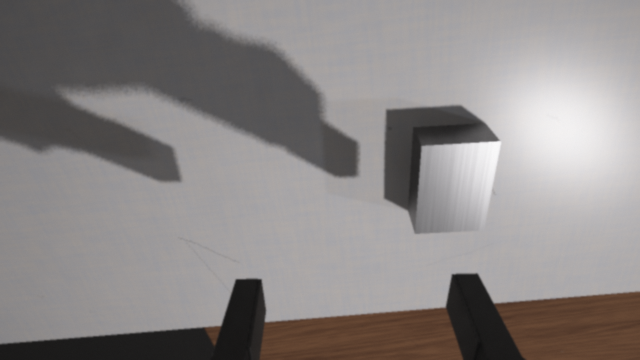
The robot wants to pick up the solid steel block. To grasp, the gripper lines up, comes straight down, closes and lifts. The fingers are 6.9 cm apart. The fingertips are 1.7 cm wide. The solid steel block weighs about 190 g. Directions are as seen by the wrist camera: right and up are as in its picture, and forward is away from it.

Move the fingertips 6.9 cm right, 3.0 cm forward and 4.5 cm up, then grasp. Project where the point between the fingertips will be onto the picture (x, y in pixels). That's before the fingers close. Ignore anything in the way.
[503, 174]

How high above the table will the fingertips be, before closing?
0.7 cm

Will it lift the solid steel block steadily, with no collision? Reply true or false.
false
